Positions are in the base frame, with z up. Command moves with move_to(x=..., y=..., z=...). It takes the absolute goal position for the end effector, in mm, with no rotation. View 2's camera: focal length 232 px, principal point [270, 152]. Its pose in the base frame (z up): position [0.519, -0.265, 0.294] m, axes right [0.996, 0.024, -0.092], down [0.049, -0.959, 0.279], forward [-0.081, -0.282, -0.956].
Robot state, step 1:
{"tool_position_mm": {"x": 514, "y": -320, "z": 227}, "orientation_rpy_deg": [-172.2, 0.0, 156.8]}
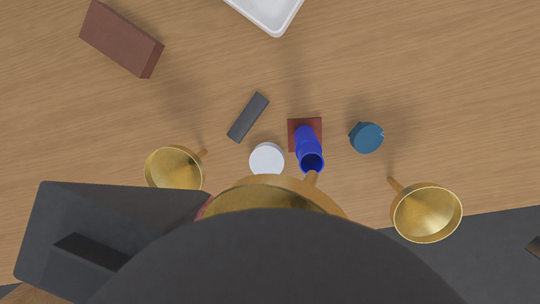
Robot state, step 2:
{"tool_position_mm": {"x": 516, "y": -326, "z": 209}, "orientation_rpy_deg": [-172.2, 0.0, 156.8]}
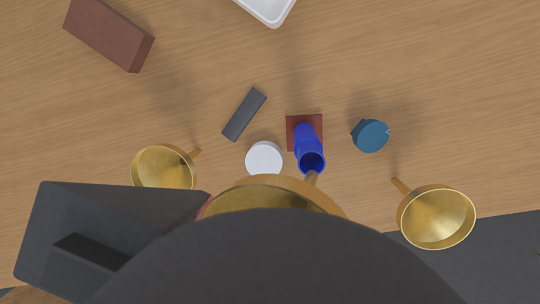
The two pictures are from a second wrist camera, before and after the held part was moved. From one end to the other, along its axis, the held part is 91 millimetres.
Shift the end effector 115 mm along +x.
move_to(x=631, y=-326, z=209)
